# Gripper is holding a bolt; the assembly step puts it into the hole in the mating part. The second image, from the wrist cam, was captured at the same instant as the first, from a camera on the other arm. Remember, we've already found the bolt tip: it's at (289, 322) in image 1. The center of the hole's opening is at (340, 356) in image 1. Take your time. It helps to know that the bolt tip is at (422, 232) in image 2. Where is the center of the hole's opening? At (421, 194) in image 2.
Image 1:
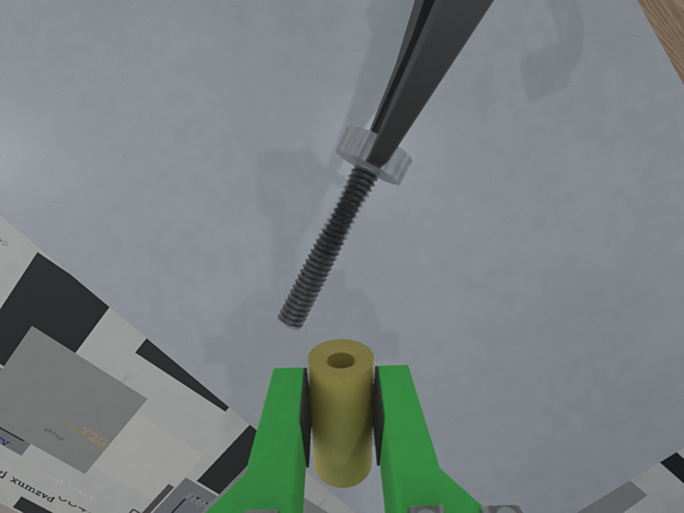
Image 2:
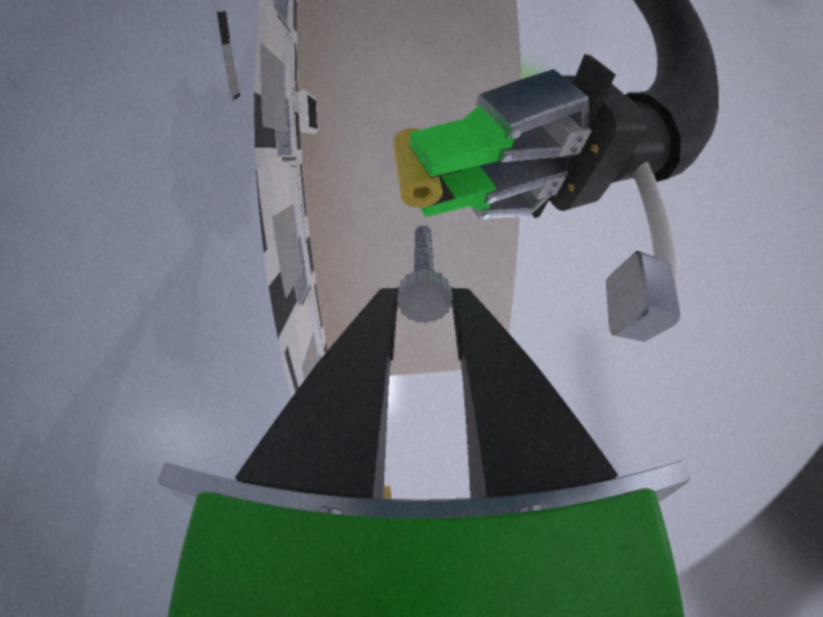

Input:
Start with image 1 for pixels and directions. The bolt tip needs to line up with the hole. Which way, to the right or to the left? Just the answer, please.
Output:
Right

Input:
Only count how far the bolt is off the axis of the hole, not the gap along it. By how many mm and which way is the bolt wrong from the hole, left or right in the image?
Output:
14.3 mm left

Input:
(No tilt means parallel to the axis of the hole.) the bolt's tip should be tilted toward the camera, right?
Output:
no

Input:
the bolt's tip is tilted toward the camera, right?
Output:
yes

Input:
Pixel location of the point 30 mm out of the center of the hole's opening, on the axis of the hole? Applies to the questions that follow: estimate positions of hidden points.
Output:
(338, 259)

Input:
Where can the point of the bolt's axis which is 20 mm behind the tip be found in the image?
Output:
(320, 260)

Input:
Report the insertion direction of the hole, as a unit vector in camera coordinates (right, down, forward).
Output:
[0.02, 0.95, 0.31]

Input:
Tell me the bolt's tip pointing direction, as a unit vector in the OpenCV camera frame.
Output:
[-0.46, 0.88, 0.12]

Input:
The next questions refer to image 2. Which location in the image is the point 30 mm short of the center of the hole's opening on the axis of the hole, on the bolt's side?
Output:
(432, 248)

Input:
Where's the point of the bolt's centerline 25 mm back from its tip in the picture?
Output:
(423, 258)

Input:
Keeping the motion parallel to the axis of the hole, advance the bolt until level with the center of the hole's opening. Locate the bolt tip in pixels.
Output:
(419, 213)

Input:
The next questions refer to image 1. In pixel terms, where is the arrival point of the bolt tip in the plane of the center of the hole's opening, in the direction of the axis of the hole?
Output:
(291, 357)

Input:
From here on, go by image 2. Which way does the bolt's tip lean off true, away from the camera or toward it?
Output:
Away

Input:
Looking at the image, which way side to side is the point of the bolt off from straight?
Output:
Right

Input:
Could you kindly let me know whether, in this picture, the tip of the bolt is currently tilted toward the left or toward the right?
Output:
The tip is tilted toward the right.
